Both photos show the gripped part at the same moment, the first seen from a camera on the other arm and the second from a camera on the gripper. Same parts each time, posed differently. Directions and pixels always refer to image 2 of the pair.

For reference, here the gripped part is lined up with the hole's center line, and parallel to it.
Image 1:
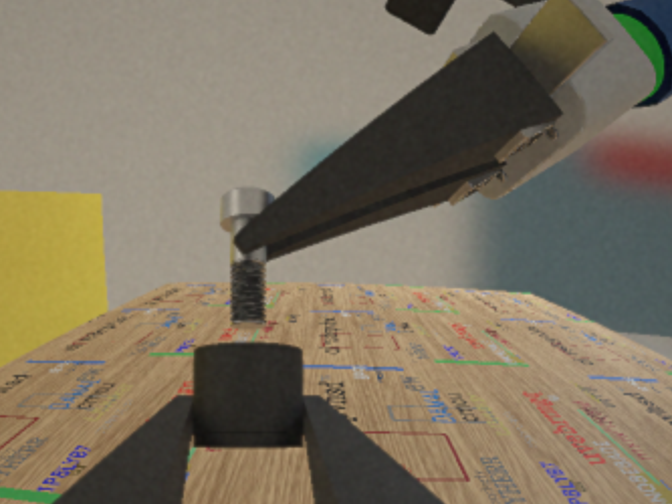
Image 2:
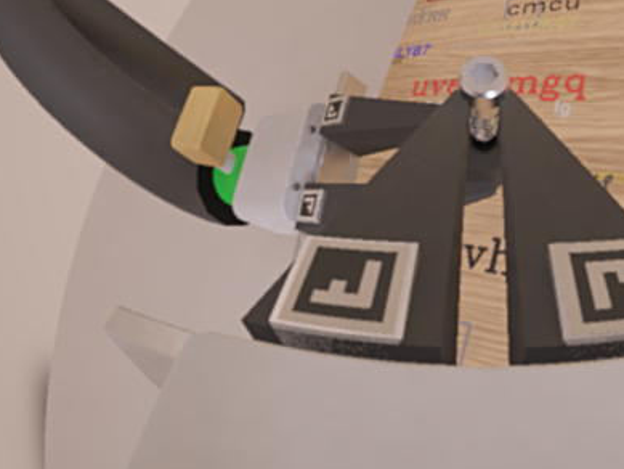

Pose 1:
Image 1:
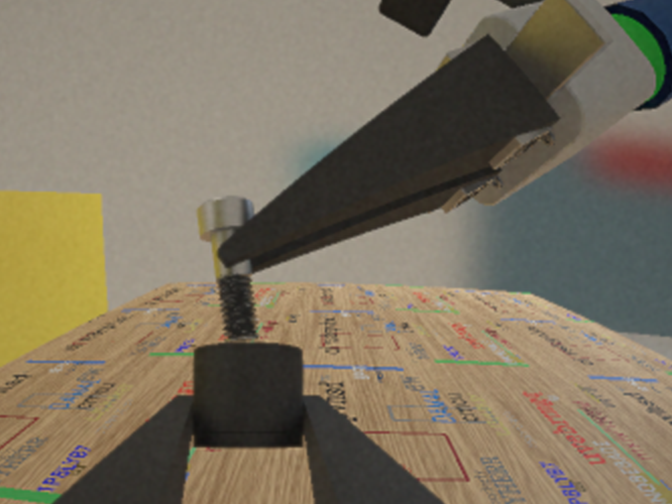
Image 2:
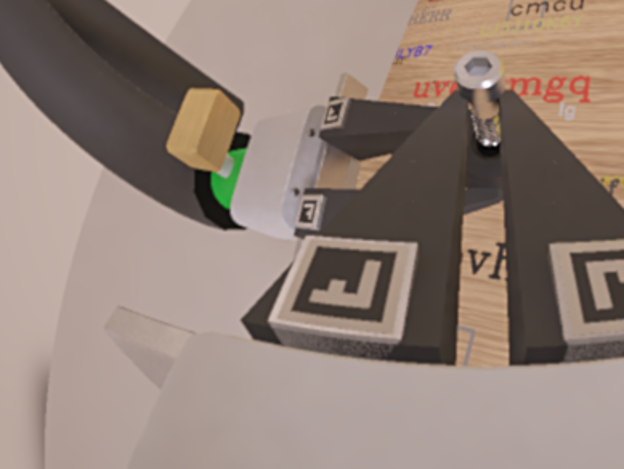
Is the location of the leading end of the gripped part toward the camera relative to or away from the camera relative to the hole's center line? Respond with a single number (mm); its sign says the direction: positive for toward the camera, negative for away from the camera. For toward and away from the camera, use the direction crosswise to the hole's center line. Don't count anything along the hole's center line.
-1.6

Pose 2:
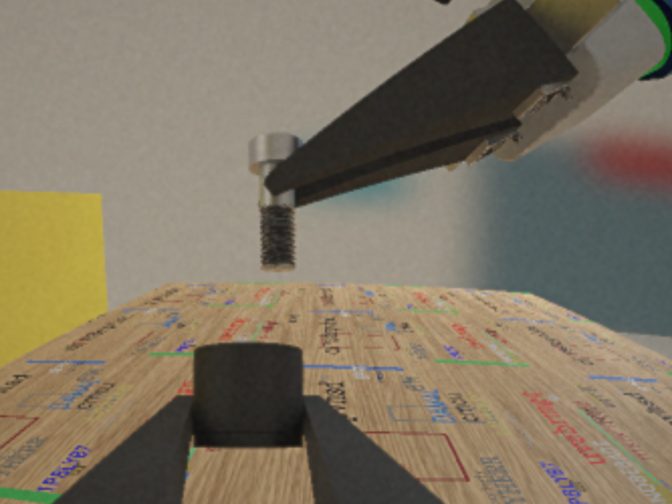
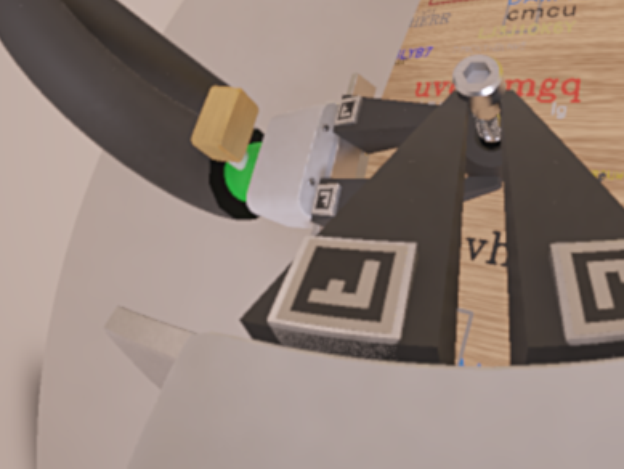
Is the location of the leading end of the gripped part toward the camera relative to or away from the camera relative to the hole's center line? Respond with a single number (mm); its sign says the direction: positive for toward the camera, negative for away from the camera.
8.2

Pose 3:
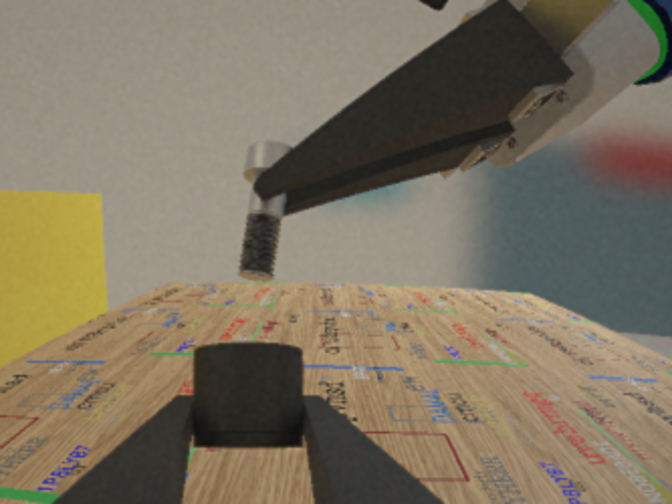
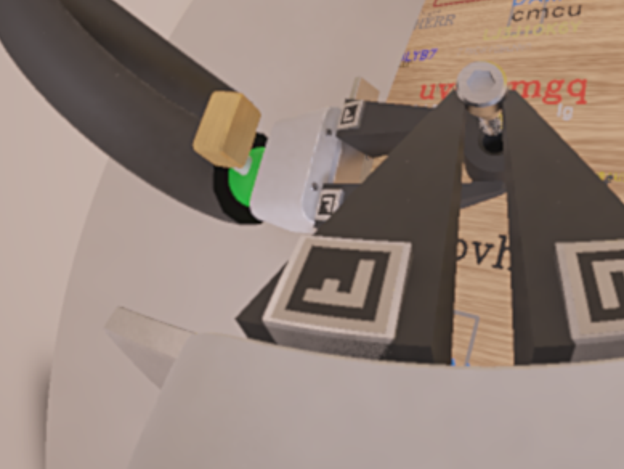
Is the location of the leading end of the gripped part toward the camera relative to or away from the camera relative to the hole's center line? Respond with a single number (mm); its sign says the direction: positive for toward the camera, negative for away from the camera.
1.8
